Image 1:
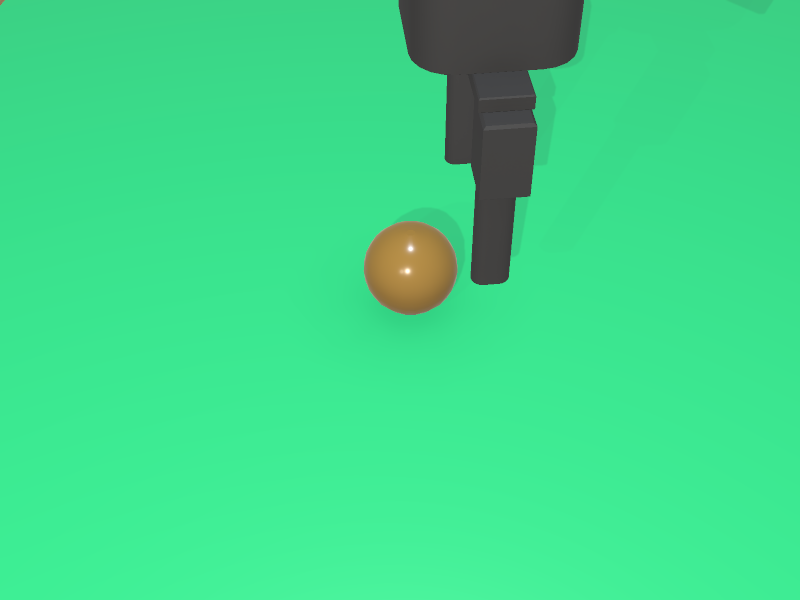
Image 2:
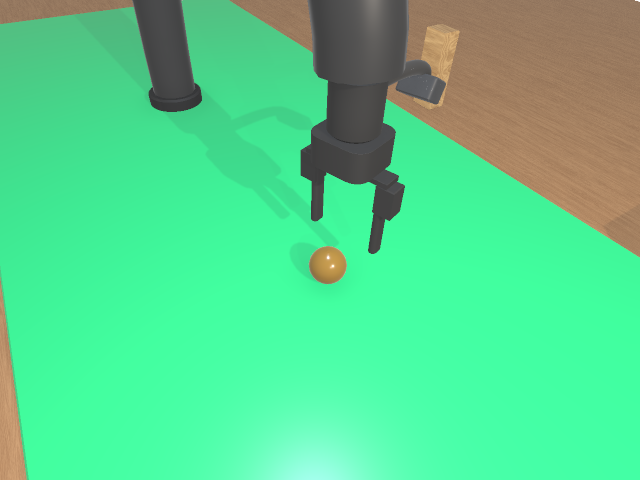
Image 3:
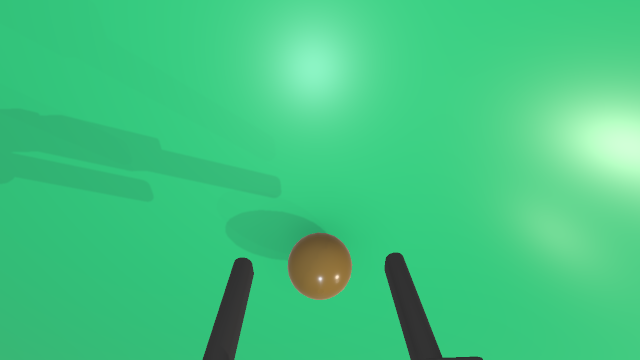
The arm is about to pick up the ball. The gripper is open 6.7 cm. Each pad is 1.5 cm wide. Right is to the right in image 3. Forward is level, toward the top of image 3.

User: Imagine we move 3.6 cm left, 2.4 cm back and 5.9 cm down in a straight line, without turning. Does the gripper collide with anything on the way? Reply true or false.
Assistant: true
